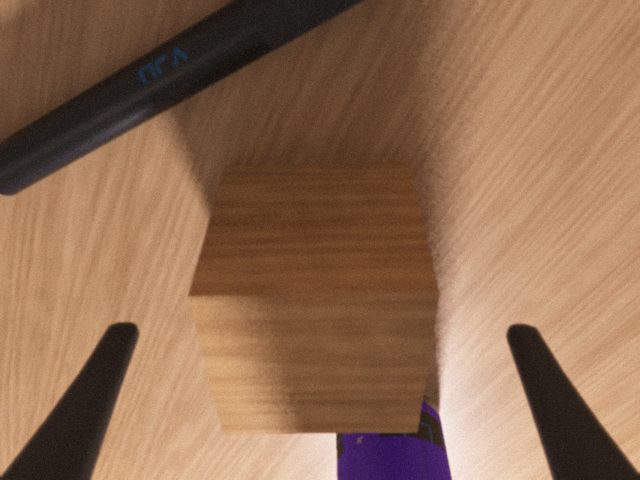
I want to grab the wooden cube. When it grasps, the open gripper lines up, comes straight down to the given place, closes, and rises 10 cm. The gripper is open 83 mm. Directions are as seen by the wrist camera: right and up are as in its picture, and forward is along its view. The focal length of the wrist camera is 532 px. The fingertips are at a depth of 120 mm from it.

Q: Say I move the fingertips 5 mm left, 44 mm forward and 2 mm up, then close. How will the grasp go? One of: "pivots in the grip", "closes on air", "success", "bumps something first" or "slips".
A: success

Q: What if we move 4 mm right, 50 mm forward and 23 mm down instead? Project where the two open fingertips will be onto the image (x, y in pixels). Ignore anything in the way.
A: [204, 373] and [464, 375]

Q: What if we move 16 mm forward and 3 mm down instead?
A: [160, 332] and [484, 333]

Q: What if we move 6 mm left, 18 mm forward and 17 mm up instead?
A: [139, 252] and [459, 253]

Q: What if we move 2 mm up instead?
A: [138, 321] and [507, 322]

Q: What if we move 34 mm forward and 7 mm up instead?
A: [178, 286] and [465, 287]

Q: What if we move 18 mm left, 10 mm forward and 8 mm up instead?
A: [81, 290] and [420, 291]

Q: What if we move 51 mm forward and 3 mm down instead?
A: [192, 312] and [451, 314]

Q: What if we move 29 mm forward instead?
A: [173, 312] and [470, 313]
